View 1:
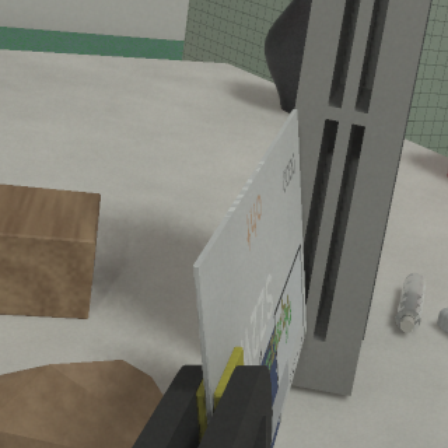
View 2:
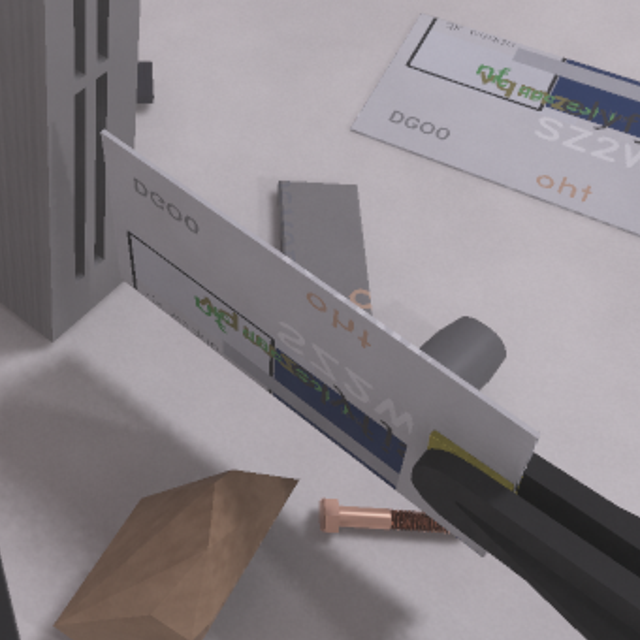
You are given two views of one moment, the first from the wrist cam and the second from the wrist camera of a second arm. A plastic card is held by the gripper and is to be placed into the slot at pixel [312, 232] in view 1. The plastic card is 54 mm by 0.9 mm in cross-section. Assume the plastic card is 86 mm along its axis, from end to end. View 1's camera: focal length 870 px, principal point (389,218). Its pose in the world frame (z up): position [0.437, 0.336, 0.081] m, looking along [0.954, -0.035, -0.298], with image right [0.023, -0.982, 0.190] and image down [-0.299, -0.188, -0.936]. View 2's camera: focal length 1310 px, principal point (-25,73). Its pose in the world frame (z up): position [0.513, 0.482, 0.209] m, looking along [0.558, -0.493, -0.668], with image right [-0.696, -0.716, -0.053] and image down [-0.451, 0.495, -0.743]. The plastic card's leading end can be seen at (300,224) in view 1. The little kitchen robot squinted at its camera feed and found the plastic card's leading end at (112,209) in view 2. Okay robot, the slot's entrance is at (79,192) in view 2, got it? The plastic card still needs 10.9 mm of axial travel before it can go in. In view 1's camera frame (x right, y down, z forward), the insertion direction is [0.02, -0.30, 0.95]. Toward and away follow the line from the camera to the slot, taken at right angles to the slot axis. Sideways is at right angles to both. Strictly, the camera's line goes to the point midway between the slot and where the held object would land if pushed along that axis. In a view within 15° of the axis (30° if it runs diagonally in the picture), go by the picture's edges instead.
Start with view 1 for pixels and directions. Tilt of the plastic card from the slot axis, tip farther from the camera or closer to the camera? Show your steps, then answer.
If it were straight, the plastic card would be seen about 19° from end-on
It's seen about 22° from end-on
Its rear end leans 22 - 19 = 3° farther from the camera, so its tip points closer to the camera
Answer: closer
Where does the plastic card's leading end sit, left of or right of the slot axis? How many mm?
left, 3.3 mm
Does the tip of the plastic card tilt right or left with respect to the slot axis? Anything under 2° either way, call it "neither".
neither
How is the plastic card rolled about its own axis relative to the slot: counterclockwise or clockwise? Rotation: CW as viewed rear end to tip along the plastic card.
counterclockwise
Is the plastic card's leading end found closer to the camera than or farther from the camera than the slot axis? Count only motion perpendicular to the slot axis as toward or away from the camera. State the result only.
closer
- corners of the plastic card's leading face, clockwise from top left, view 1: (293,115), (297,115), (306,324), (302,324)
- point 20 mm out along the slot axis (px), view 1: (302,260)
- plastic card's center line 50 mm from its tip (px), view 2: (324,365)
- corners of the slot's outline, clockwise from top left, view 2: (74,95), (85,86), (84,276), (74,284)
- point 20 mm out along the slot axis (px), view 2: (155,243)
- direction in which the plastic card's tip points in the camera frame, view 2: [-0.69, -0.50, 0.53]
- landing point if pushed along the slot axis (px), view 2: (71,181)
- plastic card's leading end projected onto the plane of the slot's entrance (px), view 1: (305,210)
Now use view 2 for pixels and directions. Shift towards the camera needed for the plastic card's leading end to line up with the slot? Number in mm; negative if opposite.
-5.6
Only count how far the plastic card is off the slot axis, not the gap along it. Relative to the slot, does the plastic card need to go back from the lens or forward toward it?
Back from the lens, 5.6 mm.
